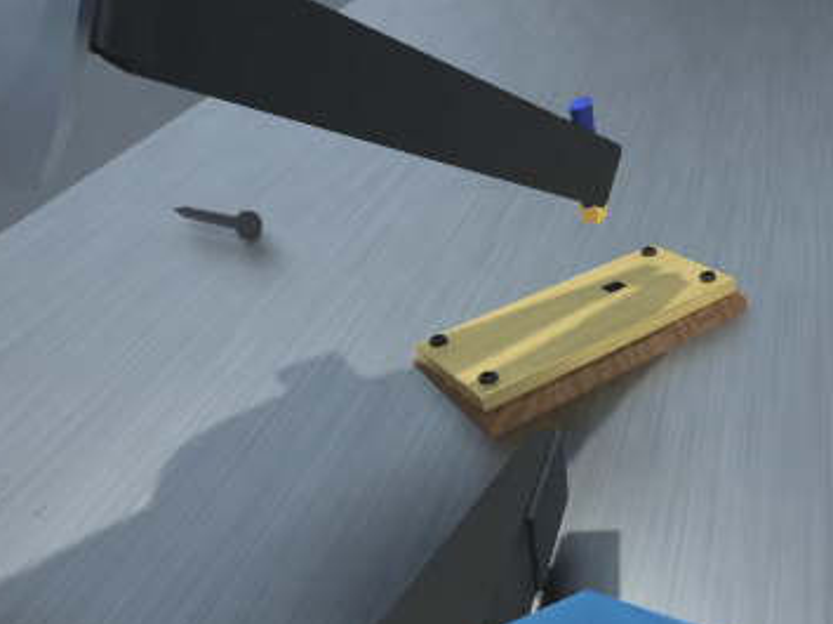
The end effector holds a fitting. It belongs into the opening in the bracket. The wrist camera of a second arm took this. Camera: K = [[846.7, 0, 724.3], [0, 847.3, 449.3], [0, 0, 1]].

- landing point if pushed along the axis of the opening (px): [607, 283]
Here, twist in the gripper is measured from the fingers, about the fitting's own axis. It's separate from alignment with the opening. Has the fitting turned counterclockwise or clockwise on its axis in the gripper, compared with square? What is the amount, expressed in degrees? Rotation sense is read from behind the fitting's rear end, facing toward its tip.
Unclear from this view: somewhere between 16° counterclockwise and 73° counterclockwise. A closer look or another angle would help.
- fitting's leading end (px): [594, 218]
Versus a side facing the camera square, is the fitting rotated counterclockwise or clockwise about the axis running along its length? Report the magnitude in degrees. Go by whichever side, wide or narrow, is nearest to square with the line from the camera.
Can't tell exactly from this view: probably between 50° clockwise and 7° counterclockwise. I'd look again from closer, or from another side.
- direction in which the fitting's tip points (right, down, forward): [0.00, 0.73, 0.69]
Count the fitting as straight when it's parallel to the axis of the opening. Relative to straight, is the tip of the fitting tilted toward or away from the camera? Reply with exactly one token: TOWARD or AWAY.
AWAY
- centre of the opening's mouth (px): [614, 286]
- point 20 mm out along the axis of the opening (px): [601, 223]
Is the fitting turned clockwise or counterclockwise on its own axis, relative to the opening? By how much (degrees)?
Can't tell exactly from this view: somewhere between 15° counterclockwise and 72° counterclockwise. A closer look or another angle would help.
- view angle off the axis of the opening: 65°
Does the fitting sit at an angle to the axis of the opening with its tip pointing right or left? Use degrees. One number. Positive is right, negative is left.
-4
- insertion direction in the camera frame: [0.10, 0.80, 0.59]
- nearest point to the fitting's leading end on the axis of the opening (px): [601, 221]
